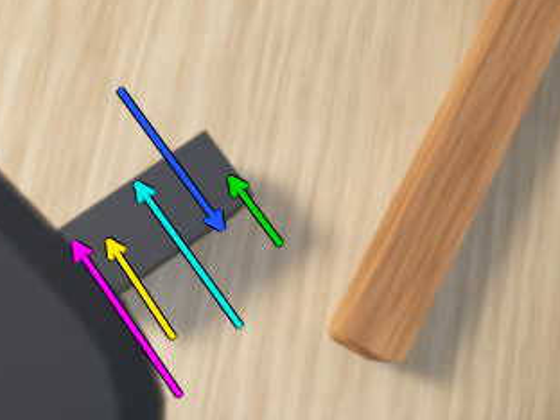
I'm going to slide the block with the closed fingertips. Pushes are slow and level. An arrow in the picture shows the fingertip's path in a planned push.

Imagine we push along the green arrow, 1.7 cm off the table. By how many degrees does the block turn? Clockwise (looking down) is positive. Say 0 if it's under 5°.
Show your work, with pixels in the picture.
The push goes from [279, 243] to [231, 178].
In the picture, it goes mostly up.
The center of mass is at [151, 222].
The push's line passes right of the center of mass.
Pushing up, right of the center of mass, turns it counterclockwise.
Answer: -26
